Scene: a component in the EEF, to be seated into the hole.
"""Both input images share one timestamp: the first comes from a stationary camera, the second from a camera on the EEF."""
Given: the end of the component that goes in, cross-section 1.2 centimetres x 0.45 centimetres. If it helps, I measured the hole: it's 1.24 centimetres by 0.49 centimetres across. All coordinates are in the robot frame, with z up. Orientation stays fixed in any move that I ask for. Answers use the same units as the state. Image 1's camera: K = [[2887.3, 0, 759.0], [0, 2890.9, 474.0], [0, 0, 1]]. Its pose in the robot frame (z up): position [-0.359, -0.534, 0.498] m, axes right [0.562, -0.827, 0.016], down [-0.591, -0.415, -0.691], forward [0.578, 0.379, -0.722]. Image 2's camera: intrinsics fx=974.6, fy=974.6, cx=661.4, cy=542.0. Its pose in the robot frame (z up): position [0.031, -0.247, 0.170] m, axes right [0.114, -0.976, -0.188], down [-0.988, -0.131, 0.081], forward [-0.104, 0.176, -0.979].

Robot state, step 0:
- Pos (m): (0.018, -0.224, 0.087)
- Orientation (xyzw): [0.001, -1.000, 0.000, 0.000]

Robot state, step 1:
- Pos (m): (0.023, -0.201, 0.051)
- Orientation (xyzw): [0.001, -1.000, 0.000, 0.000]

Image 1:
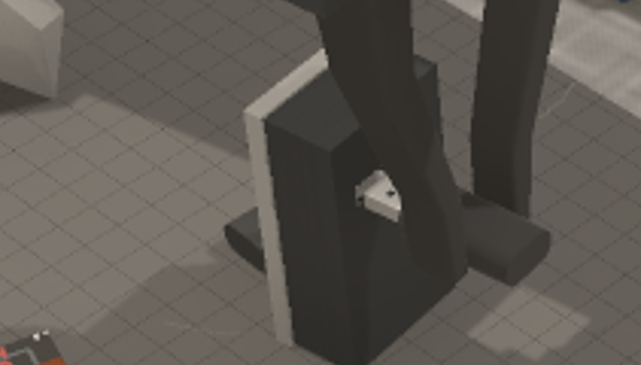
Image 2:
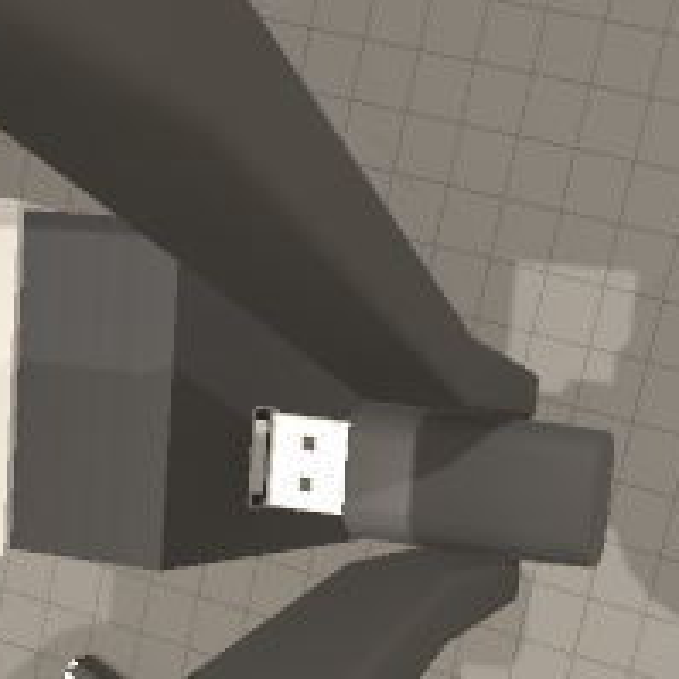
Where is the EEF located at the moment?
(0.023, -0.201, 0.051)
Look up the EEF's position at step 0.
(0.018, -0.224, 0.087)
